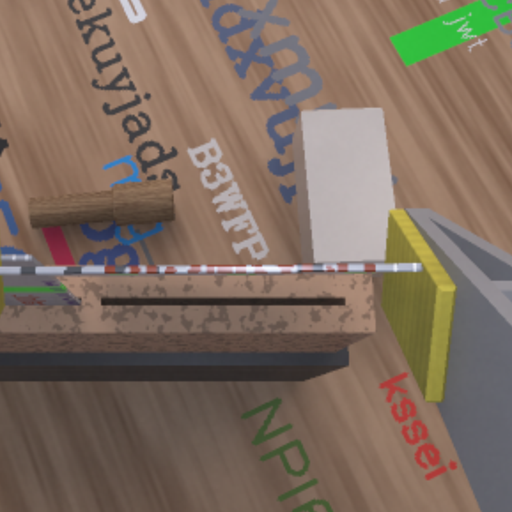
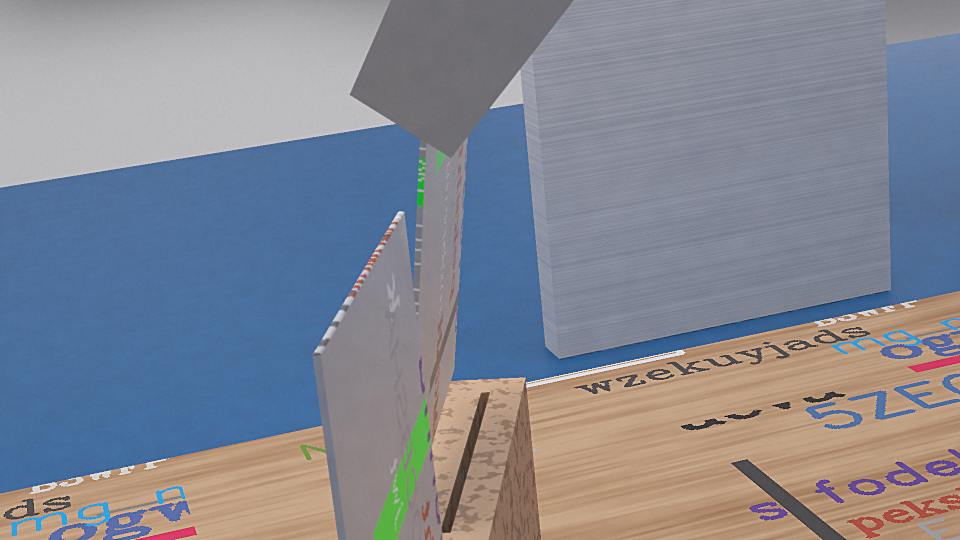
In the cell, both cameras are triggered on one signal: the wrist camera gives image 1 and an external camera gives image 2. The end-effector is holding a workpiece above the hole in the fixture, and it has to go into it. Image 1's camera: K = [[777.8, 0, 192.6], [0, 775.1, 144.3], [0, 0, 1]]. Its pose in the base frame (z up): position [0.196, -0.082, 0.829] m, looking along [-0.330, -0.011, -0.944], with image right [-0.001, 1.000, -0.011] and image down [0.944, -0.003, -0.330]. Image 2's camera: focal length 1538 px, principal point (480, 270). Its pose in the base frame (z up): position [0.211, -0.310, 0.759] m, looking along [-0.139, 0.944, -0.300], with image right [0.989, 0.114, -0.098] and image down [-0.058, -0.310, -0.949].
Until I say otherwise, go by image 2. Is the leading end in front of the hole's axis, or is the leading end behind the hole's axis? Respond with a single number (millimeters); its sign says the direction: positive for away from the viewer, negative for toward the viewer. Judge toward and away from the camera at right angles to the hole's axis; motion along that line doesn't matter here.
0.4
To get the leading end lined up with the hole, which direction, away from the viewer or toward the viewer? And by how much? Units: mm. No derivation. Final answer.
toward, 0.4 mm
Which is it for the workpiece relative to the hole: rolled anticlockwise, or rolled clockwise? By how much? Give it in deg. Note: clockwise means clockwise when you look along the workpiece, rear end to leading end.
0°
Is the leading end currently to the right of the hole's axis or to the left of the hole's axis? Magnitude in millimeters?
left, 5.8 mm
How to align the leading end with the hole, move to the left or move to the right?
right
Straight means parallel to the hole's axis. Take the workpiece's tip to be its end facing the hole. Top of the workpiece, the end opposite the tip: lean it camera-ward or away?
Away
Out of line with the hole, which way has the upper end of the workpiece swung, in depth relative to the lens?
Toward the lens
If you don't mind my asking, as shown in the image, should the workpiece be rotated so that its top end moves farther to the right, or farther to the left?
Its top end should move 9° farther to the left.
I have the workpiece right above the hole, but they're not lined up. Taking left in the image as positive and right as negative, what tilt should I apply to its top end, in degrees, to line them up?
9°
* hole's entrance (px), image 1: (222, 301)
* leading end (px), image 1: (220, 273)
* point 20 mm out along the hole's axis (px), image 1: (225, 287)
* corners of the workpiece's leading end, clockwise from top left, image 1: (106, 272), (336, 270), (336, 274), (106, 276)
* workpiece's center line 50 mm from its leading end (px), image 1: (204, 271)
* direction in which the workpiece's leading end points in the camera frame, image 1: [0.09, 0.17, 0.98]
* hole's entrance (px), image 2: (467, 455)
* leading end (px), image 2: (430, 441)
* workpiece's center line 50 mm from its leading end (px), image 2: (445, 156)
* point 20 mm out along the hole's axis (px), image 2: (455, 343)
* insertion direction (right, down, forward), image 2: [0.10, 0.95, 0.30]
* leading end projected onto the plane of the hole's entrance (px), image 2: (432, 458)
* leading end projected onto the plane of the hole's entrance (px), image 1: (219, 275)
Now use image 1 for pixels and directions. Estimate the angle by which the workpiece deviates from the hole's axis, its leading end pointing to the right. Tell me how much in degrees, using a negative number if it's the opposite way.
4
